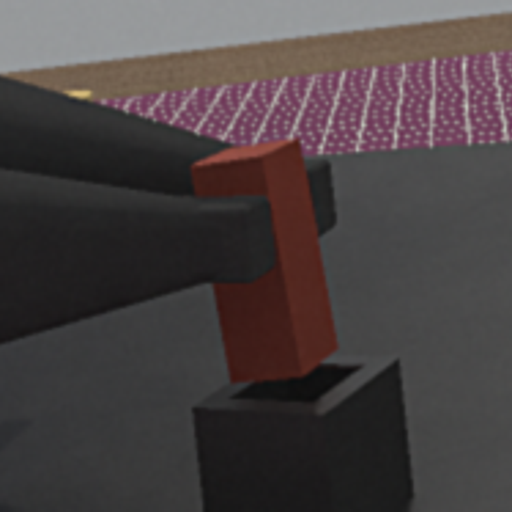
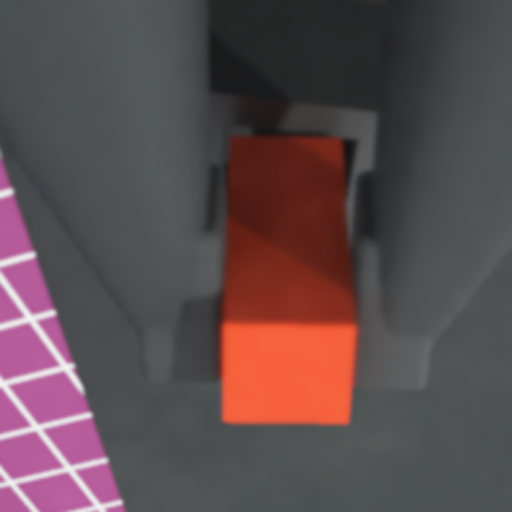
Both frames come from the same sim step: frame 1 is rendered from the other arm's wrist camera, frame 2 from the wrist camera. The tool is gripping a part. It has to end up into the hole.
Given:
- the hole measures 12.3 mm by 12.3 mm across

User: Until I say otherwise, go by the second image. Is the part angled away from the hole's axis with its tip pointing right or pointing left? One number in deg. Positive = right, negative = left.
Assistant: -2
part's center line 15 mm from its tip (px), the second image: x=286, y=275
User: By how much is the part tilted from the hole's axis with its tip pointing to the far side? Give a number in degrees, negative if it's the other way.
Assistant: +6
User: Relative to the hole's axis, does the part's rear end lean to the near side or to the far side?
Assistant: near side
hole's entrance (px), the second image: x=284, y=184
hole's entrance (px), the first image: x=297, y=381
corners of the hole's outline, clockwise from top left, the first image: x=233, y=397, x=284, y=362, x=360, y=366, x=312, y=401
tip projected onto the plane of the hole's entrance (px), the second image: x=285, y=171
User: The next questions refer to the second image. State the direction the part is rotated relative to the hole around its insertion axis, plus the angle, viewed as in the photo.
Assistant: counterclockwise, 5°
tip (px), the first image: x=285, y=366
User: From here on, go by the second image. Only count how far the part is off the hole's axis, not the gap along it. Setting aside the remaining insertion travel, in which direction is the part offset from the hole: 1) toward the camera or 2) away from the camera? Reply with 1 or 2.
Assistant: 1
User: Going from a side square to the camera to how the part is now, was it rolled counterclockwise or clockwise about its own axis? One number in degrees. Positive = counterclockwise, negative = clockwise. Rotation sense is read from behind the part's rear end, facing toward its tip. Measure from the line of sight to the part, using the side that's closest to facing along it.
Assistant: -2
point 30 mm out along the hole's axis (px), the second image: x=275, y=405
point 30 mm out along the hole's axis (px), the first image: x=273, y=158
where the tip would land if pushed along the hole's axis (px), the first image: x=287, y=381
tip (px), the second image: x=284, y=184
